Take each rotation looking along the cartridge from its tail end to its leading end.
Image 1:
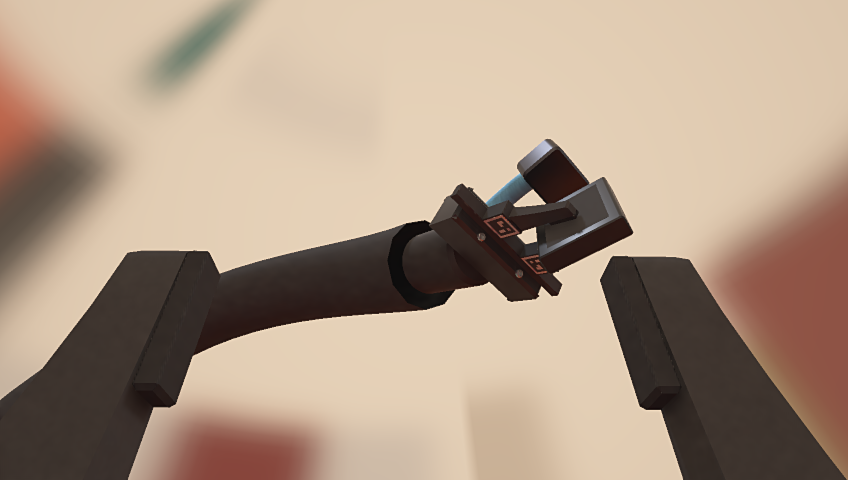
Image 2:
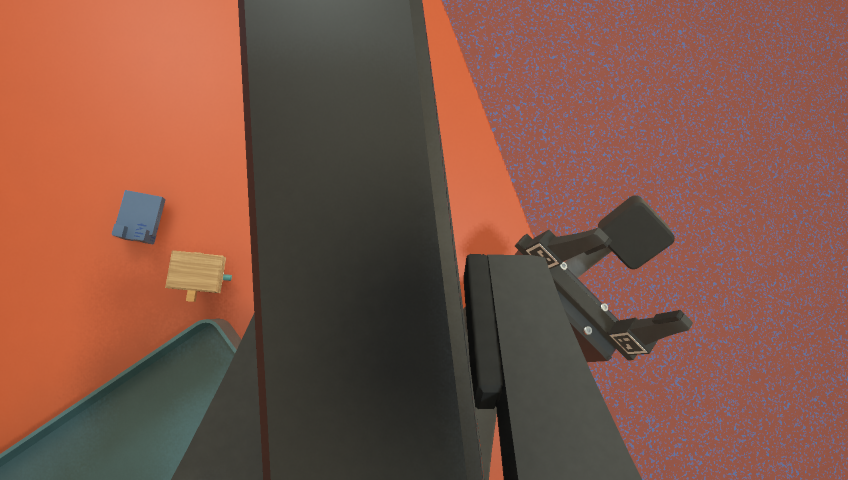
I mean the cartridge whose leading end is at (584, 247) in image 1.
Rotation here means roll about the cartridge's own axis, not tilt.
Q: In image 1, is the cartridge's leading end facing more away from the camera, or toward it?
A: toward
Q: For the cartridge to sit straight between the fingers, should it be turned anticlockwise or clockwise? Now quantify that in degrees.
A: clockwise, 7°
